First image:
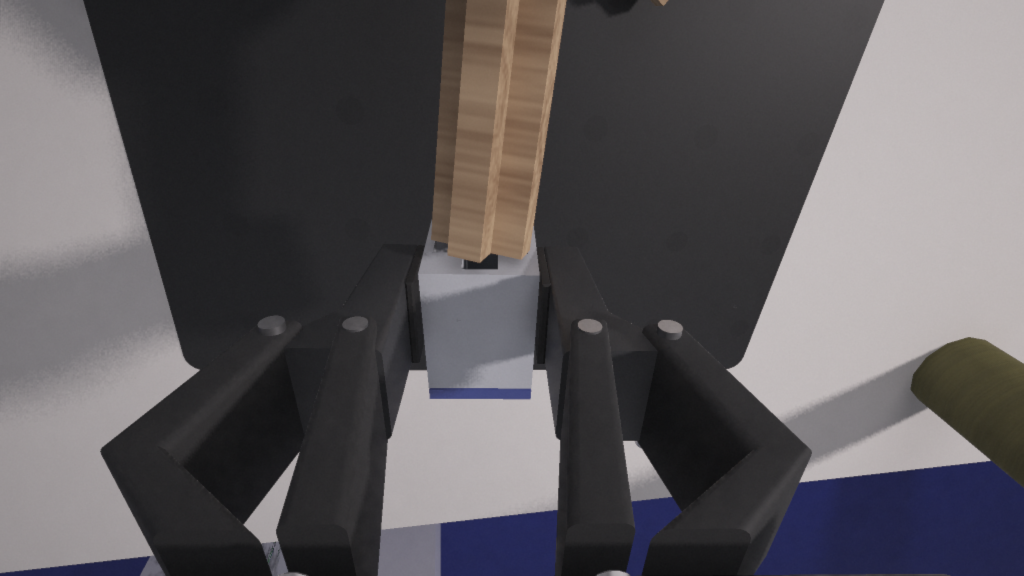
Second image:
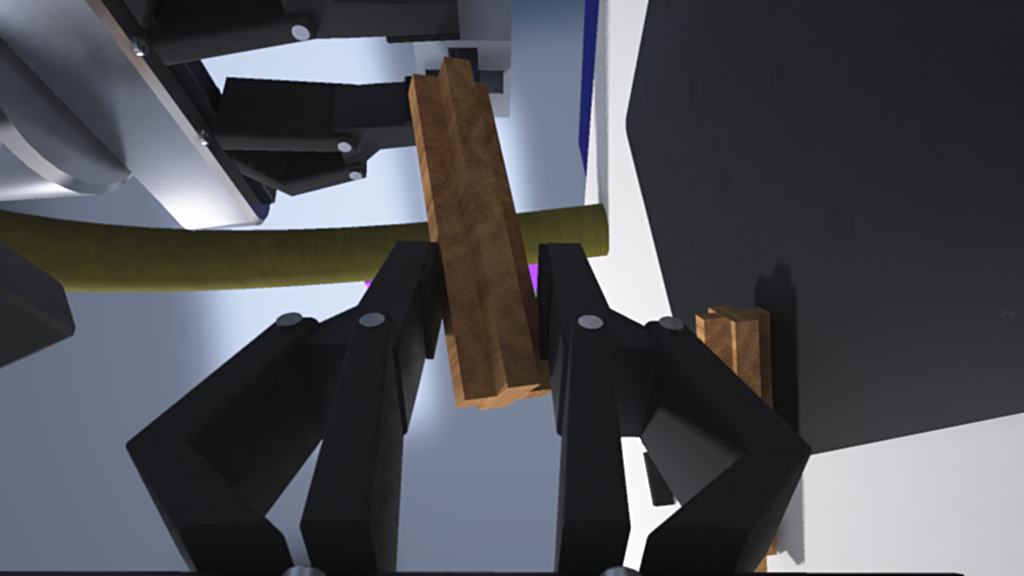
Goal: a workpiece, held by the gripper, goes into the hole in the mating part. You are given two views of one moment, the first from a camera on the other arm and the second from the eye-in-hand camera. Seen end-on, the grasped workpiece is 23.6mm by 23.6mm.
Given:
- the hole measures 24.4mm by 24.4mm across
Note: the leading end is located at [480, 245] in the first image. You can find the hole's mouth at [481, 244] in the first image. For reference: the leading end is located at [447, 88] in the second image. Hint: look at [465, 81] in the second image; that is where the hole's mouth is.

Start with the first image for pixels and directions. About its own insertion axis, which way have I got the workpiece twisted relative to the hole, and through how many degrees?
Clockwise, through 19 degrees.
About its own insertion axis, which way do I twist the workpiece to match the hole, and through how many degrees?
Counterclockwise, through 19 degrees.
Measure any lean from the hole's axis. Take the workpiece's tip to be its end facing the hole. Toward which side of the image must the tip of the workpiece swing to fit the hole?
Right
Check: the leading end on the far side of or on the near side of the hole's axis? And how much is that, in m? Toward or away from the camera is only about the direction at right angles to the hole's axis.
Near side, 0.0054 m
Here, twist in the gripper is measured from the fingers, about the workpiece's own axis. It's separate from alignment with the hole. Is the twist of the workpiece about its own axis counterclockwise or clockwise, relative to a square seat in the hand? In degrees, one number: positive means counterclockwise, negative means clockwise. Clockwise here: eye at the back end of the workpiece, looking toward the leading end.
-19
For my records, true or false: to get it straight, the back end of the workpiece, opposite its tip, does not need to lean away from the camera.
True
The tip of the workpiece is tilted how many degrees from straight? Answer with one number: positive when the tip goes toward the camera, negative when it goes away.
+11°
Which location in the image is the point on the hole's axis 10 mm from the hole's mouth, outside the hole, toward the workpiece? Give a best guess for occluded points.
[480, 209]
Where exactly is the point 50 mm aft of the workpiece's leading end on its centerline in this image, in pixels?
[504, 21]
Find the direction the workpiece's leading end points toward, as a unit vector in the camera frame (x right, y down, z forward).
[-0.12, 0.91, 0.39]
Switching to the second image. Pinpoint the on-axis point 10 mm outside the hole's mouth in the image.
[463, 104]
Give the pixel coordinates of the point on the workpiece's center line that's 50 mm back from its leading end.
[473, 224]
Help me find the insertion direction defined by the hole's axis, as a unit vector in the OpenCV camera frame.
[-0.01, -0.88, 0.47]
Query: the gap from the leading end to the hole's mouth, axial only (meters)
0.0029 m
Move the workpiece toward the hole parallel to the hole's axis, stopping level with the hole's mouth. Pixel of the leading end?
[448, 82]
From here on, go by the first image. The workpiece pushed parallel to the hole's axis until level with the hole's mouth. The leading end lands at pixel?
[480, 255]
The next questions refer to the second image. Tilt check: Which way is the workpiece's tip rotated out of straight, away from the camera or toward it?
The tip is rotated 4° toward the camera.
